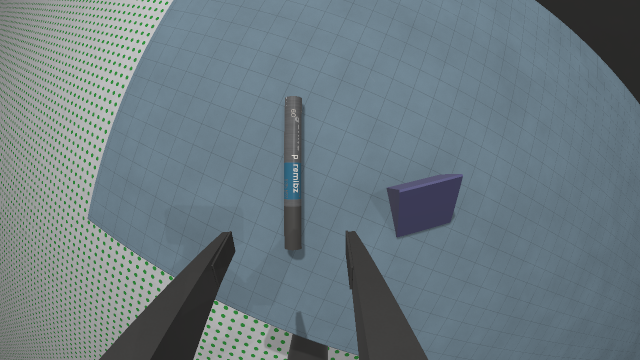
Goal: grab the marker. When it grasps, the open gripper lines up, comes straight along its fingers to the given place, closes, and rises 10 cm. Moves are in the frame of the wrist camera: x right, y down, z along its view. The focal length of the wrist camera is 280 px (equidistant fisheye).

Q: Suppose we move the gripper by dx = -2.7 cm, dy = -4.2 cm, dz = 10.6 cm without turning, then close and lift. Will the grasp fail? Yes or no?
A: No
